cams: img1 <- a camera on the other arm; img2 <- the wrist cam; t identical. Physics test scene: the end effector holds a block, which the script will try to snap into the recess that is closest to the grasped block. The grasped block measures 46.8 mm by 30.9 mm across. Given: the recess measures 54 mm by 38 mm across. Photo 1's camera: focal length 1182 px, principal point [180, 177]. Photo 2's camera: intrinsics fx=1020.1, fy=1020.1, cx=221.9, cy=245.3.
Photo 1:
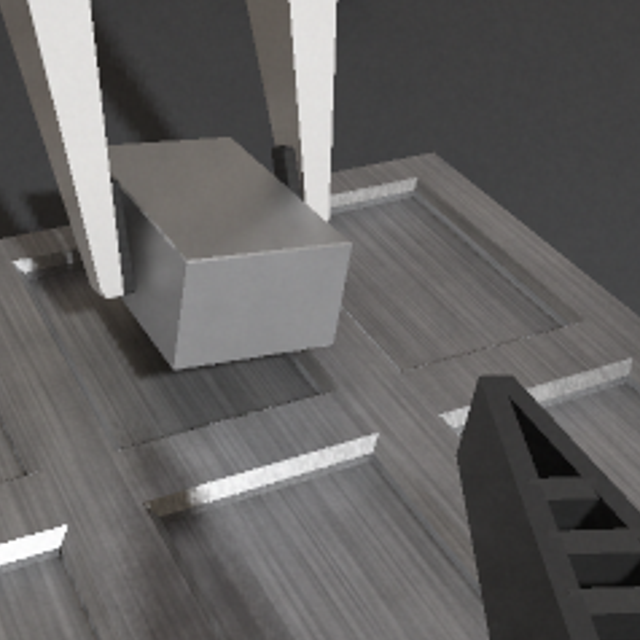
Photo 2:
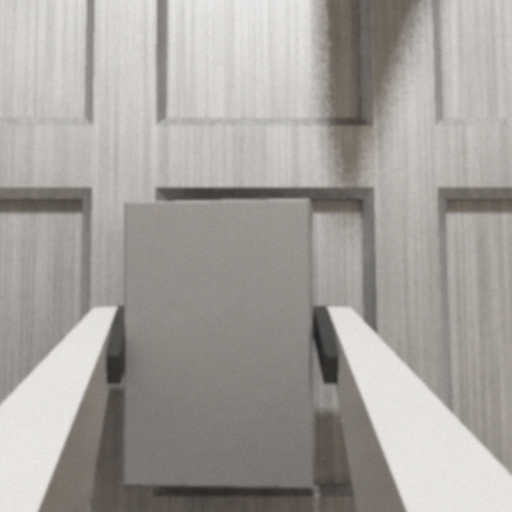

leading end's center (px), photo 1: [198, 291]
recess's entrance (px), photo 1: [164, 320]
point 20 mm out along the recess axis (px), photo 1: [167, 230]
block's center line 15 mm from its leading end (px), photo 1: [207, 219]
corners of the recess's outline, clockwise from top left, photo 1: [24, 265], [198, 228], [325, 384], [121, 440]
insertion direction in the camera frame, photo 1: [-0.03, 0.87, 0.50]
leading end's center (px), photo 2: [229, 339]
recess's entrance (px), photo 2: [265, 338]
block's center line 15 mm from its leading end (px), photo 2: [220, 341]
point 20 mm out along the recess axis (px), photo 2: [270, 334]
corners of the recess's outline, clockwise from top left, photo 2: [165, 197], [364, 197], [369, 485], [163, 485]
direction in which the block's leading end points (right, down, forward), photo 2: [0.11, 0.06, 0.99]
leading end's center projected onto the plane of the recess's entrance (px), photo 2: [229, 339]
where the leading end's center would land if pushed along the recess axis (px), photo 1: [197, 312]
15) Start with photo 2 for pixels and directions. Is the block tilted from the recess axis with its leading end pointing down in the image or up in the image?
up
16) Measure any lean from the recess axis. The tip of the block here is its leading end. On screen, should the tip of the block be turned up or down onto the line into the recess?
down
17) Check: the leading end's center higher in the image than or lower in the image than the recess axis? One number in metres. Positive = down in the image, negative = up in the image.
+0.0002
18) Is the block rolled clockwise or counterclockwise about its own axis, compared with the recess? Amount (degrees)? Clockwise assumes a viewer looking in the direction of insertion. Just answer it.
0°
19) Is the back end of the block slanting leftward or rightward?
It slants leftward.
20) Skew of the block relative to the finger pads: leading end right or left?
right
